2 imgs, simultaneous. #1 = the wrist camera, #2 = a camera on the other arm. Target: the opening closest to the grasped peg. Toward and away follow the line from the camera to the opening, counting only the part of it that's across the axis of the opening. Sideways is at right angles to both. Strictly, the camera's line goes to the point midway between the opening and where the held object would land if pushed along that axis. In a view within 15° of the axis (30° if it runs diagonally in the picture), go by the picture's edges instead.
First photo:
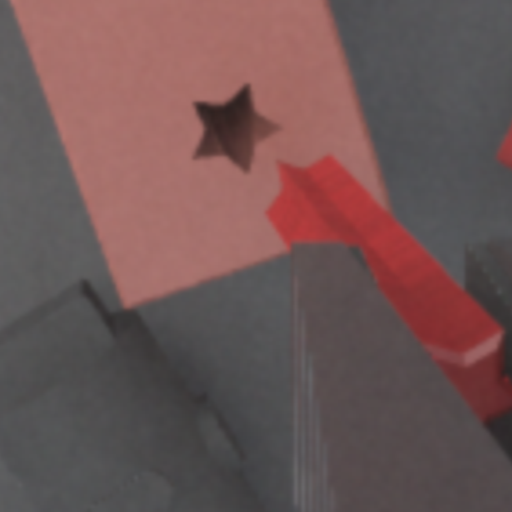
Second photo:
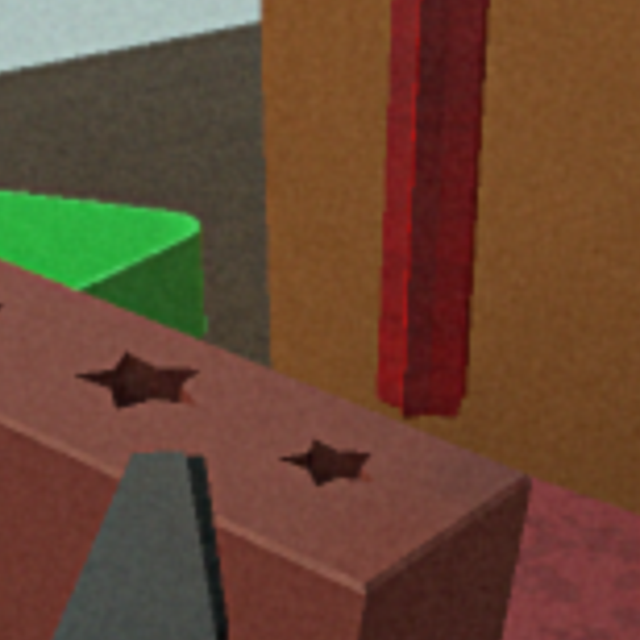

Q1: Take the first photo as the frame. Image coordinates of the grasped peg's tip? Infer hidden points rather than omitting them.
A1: (306, 192)
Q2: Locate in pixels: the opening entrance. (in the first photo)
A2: (233, 129)
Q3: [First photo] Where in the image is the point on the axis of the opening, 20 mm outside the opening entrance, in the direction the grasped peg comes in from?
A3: (257, 186)
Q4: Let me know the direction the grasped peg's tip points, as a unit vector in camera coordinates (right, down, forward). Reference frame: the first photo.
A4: [-0.08, -0.21, 0.97]
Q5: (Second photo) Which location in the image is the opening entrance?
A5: (331, 463)
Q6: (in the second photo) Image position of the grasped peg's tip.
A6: (423, 408)
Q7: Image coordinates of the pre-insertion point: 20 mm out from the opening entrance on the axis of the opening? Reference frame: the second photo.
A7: (355, 290)
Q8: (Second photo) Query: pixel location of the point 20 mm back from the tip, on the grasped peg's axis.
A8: (433, 221)
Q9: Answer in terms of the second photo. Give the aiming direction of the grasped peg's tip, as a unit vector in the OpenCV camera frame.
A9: [0.00, 0.93, 0.37]
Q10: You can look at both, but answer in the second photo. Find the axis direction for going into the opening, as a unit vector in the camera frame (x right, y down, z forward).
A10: [-0.08, 0.88, 0.47]
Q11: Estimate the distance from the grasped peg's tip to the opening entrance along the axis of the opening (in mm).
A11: 7 mm
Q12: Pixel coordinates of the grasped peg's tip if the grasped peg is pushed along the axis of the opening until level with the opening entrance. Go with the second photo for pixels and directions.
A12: (413, 471)
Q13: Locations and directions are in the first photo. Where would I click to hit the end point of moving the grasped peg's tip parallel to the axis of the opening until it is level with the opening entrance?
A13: (295, 171)
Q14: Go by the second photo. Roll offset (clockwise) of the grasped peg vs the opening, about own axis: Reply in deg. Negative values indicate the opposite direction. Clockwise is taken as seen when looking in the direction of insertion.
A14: 13
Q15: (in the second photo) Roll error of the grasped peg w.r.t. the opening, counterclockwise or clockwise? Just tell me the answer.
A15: Clockwise
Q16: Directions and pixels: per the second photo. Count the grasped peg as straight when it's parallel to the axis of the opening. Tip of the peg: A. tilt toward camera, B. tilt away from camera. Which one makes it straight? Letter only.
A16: B
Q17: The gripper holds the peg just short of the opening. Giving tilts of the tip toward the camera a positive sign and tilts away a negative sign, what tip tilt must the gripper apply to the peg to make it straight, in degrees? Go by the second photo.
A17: -6°
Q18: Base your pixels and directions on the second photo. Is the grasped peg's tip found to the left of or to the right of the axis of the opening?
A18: Right
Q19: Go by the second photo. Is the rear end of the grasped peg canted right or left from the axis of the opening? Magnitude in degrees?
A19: Left, 6°
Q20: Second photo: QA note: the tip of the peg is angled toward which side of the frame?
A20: Right
